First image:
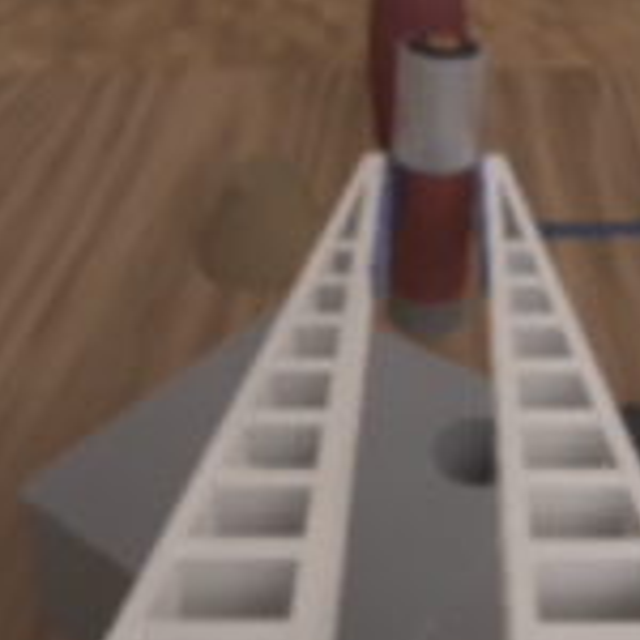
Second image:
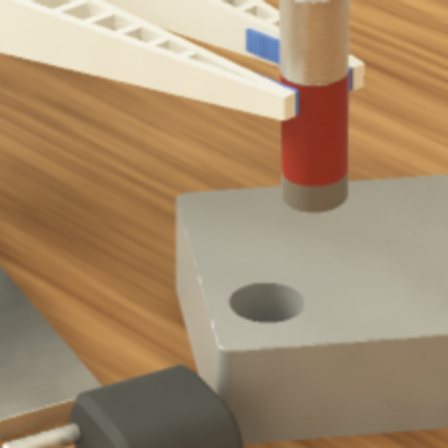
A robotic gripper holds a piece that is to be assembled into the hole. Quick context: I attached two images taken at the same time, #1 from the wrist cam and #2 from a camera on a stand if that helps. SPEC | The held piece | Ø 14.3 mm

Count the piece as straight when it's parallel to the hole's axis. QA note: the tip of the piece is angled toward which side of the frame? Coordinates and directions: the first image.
Left

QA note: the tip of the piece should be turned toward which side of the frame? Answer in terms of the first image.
Right

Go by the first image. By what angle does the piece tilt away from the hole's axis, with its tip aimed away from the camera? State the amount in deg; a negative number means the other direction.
0

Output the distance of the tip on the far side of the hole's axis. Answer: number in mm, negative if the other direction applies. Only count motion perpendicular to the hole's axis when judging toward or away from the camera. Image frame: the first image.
4

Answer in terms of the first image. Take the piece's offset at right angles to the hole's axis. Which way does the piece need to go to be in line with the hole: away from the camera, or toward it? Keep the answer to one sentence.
It needs to go toward the camera.
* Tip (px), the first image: (424, 314)
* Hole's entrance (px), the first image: (478, 450)
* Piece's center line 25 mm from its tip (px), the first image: (433, 184)
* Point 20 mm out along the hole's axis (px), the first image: (479, 352)
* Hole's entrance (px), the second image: (267, 302)
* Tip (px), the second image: (314, 196)
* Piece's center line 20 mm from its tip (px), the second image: (314, 114)
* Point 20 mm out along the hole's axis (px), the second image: (269, 223)
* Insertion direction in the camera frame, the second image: [0.01, 0.80, 0.59]
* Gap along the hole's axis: 25 mm
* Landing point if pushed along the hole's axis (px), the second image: (310, 294)
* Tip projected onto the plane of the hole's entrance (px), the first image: (425, 434)

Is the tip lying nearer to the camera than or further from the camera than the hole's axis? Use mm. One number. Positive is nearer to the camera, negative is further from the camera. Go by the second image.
-4
